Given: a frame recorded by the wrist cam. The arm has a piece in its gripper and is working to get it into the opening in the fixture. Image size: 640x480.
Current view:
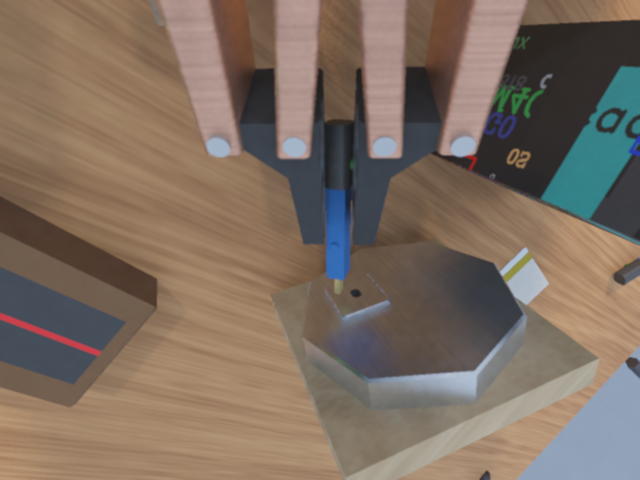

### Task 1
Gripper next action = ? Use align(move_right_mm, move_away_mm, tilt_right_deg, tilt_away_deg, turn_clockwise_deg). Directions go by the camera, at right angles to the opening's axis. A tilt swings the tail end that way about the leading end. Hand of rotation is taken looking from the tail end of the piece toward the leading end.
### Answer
align(5.4, 1.6, -9, -2, -38)
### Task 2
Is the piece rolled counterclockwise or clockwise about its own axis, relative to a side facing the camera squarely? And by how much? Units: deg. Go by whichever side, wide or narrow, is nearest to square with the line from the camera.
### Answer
Hard to tell from this view: somewhere between 28 deg clockwise and 3 deg counterclockwise. A closer look or another angle would help.
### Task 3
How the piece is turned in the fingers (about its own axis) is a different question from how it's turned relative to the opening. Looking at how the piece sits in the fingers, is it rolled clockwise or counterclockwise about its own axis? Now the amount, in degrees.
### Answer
Hard to tell from this view: probably between 44 deg clockwise and 13 deg clockwise. I'd look again from closer, or from another side.
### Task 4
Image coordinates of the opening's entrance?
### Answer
x=355, y=293
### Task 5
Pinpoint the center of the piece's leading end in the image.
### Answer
x=338, y=291
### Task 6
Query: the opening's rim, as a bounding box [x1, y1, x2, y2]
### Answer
[350, 289, 361, 297]
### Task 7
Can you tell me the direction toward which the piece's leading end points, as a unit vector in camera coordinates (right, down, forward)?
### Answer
[0.01, 0.88, 0.47]
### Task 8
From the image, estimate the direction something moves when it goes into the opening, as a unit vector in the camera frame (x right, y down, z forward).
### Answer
[0.16, 0.85, 0.50]
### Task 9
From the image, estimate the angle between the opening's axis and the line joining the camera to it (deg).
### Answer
52 deg
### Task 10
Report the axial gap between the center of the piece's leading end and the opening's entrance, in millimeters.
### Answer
3.0 mm
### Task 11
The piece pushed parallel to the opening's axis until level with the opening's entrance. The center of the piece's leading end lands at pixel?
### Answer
x=339, y=298
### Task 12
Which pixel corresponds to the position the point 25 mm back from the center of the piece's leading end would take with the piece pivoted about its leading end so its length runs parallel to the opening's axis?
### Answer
x=325, y=220
